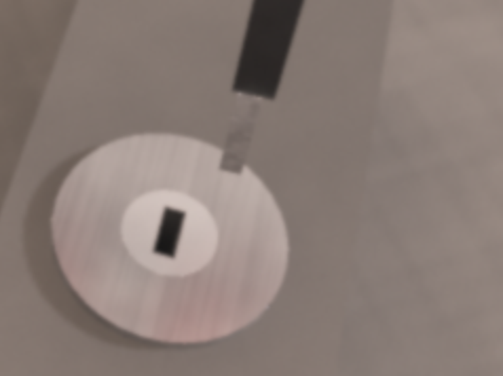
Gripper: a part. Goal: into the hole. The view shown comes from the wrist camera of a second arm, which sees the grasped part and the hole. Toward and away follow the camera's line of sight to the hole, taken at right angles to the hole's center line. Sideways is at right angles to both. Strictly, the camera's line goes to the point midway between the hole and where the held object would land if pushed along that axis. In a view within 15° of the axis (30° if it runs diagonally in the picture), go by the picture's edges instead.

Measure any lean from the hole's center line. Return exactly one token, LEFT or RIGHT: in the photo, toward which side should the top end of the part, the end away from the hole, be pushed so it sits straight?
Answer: RIGHT
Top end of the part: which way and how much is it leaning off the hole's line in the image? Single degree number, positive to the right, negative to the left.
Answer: -5.3°
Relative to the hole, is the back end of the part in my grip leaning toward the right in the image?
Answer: No
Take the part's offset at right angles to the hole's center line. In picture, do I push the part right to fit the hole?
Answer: No
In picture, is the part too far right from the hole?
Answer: Yes
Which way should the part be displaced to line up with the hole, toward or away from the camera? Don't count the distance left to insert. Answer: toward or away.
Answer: away
